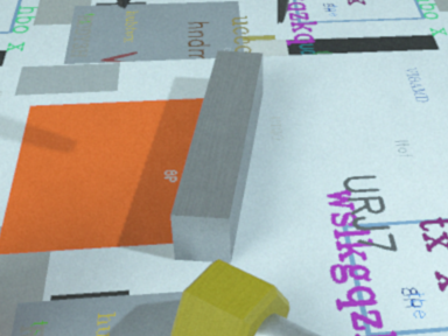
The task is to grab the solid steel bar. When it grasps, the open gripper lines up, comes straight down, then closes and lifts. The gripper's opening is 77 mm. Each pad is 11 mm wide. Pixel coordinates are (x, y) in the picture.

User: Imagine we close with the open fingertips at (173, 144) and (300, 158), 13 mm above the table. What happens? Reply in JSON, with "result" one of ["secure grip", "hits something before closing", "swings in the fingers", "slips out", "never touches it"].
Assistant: {"result": "secure grip"}
